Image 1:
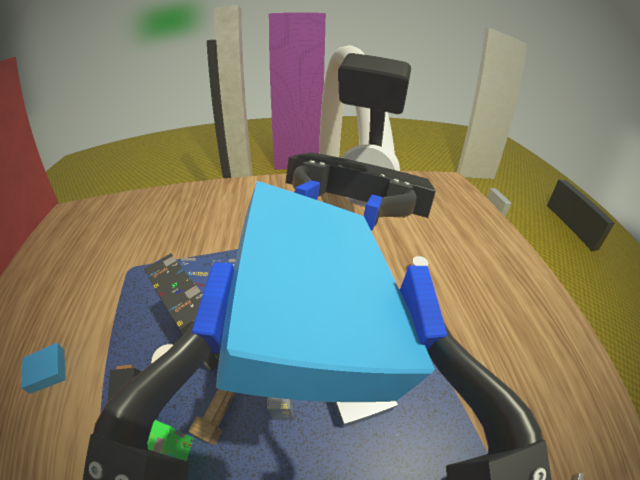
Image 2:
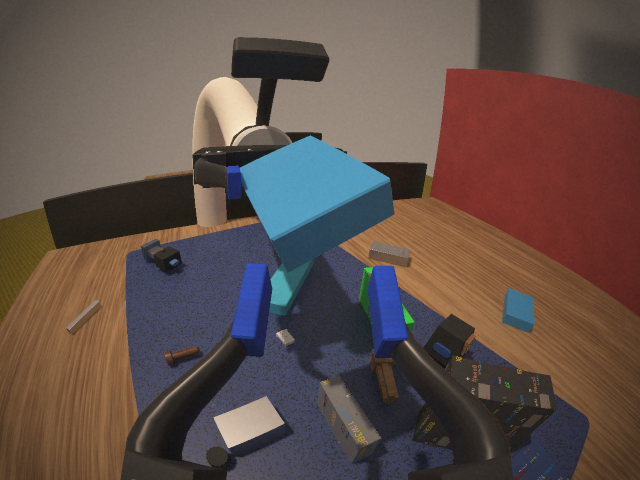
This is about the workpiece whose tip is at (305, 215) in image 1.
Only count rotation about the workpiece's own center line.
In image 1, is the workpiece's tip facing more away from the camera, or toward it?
Away

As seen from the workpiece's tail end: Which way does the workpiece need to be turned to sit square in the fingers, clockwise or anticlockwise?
Anticlockwise

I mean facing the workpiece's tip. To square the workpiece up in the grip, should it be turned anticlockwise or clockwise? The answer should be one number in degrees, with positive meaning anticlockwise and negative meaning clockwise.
-23

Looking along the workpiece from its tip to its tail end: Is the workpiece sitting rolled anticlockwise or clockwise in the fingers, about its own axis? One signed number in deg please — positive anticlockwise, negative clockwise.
23
